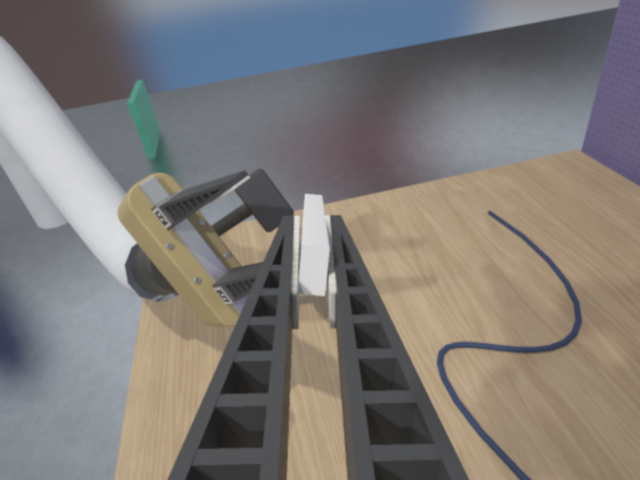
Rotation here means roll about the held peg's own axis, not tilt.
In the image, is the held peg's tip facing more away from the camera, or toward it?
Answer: Away

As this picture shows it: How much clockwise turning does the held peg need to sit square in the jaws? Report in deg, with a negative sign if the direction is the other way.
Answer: -6

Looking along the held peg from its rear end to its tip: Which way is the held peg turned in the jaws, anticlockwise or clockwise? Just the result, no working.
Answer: Clockwise

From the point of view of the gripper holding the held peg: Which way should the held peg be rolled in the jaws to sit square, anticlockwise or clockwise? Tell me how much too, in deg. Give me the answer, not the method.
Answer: Anticlockwise, 6°
